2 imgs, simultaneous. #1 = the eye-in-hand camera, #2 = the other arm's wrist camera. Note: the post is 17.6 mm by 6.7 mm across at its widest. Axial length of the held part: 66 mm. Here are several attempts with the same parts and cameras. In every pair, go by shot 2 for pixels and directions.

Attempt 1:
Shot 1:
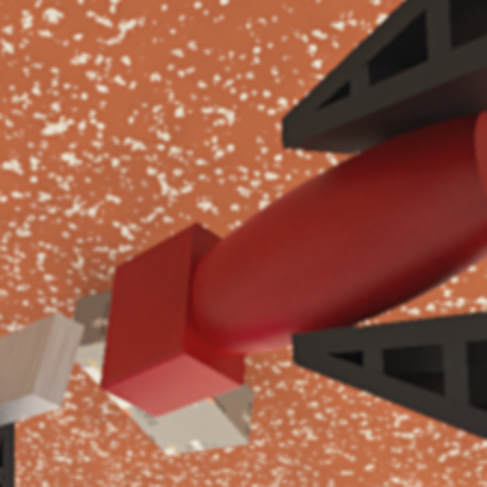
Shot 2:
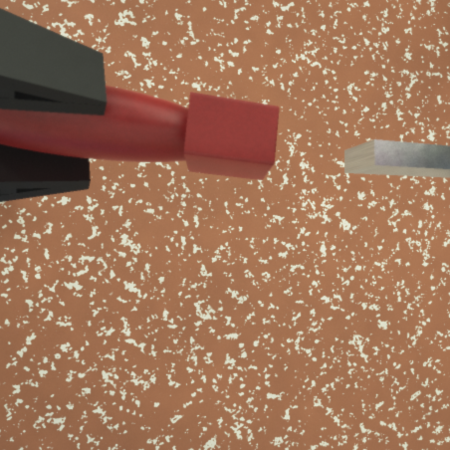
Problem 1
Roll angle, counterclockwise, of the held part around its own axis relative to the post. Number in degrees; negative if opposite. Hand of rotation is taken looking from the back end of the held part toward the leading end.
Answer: 2
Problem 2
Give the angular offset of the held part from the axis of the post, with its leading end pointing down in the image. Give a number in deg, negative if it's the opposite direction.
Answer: 4
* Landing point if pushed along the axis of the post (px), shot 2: x=361, y=153
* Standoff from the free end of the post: 25.6 mm

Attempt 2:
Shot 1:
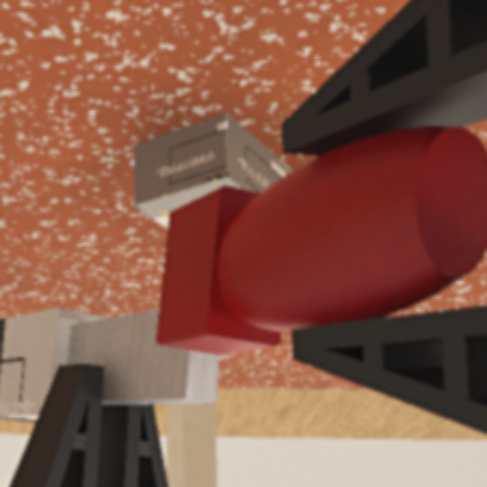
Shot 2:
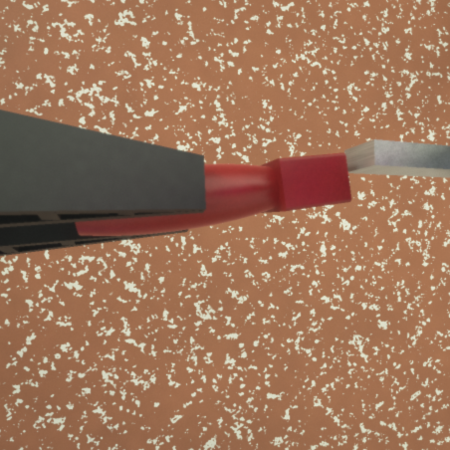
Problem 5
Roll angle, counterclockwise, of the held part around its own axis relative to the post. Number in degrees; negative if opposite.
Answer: -1
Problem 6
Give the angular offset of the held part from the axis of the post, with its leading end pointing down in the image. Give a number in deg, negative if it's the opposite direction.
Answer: -8
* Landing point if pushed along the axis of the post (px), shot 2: x=340, y=181
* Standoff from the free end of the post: 3.1 mm

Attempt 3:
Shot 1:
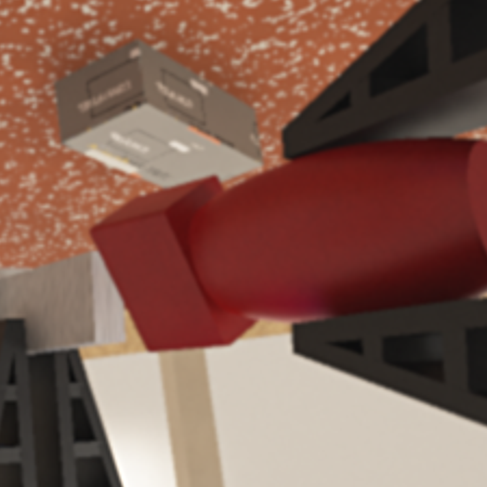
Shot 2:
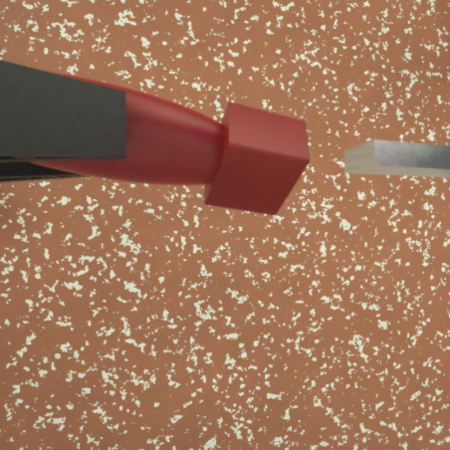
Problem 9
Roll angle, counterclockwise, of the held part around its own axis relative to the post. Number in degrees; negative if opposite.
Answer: 30
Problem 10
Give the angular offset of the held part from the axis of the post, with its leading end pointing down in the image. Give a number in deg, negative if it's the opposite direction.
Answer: 8
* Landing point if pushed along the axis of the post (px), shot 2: x=355, y=173
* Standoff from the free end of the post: 19.4 mm

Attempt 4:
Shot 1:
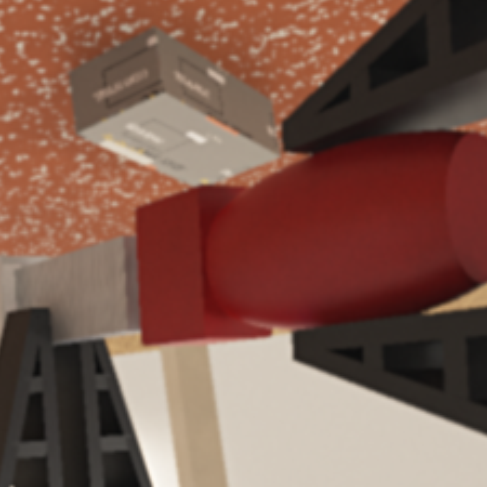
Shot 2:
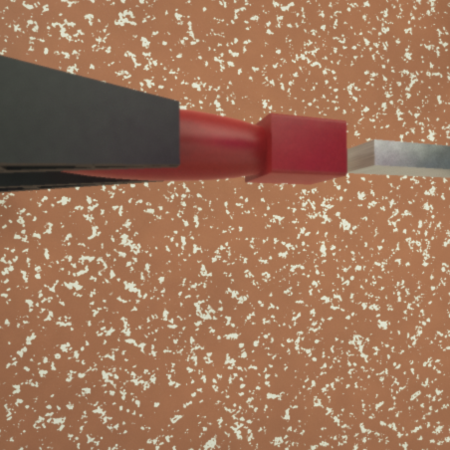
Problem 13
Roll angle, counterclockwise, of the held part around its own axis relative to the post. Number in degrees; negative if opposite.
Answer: 0
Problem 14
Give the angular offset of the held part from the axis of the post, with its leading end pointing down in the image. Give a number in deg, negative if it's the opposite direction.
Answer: 0
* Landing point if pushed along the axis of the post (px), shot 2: x=358, y=157
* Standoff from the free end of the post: 9.5 mm
